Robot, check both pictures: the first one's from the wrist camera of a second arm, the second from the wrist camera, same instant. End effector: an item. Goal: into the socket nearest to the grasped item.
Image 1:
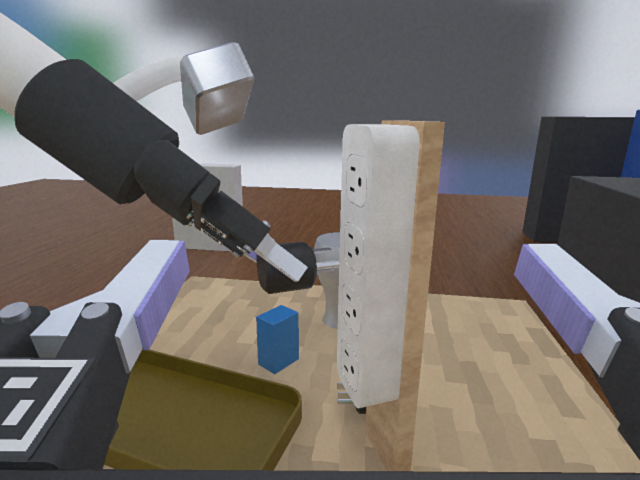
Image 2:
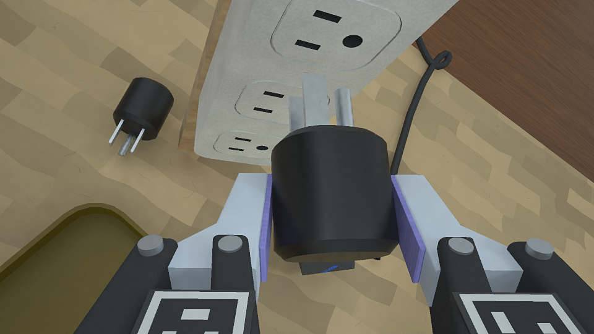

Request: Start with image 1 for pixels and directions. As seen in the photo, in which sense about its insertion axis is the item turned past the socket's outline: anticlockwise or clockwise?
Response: anticlockwise

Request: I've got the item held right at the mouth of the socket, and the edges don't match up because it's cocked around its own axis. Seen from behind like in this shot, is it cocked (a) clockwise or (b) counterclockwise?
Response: b

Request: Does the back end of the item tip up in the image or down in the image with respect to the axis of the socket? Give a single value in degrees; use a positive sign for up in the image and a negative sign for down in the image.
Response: -1

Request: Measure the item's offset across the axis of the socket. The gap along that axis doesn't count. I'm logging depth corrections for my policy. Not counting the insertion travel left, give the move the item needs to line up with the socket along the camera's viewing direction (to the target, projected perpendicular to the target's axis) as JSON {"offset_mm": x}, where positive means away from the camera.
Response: {"offset_mm": -2.7}

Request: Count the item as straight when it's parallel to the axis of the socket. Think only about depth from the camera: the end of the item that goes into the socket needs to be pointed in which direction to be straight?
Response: Toward the camera

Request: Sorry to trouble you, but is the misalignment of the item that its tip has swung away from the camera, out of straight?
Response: Yes
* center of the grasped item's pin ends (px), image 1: (334, 261)
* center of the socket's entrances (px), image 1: (353, 248)
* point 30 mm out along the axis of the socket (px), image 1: (307, 252)
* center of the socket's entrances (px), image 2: (333, 36)
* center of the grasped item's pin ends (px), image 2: (322, 88)
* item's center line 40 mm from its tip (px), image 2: (334, 228)
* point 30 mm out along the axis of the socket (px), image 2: (336, 135)
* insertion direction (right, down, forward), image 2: [0.01, -0.94, 0.34]
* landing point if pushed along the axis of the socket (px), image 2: (322, 51)
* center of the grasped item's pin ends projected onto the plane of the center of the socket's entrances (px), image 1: (352, 259)
